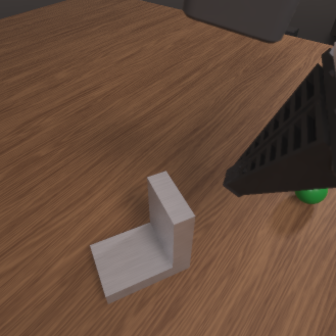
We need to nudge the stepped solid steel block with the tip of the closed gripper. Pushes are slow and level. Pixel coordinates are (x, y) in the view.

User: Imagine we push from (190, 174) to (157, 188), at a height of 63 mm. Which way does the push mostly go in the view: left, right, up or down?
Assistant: left

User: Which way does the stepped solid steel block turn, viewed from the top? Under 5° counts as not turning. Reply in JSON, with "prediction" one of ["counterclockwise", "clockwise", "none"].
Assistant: {"prediction": "counterclockwise"}
